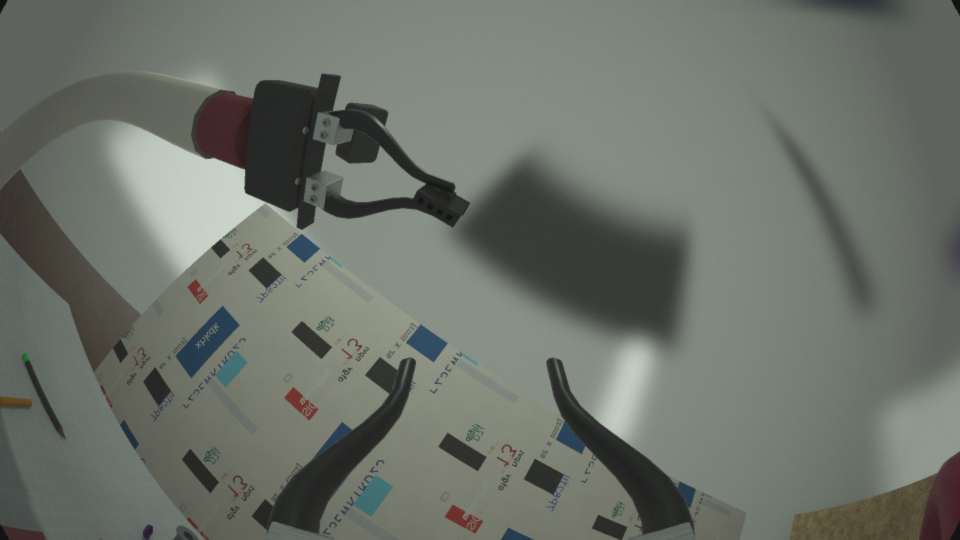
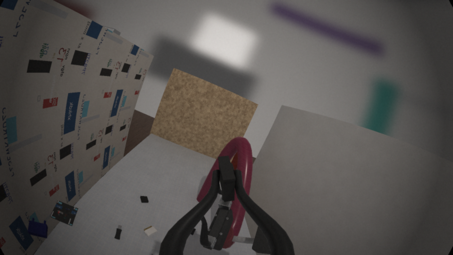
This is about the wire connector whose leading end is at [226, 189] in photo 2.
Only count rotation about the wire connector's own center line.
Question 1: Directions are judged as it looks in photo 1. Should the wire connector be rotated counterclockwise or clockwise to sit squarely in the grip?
counterclockwise
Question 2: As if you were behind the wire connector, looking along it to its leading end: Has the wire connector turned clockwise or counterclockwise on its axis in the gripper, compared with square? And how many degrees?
10° counterclockwise
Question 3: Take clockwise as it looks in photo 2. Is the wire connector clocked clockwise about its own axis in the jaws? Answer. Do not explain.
no
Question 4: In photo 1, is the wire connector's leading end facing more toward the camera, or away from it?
toward
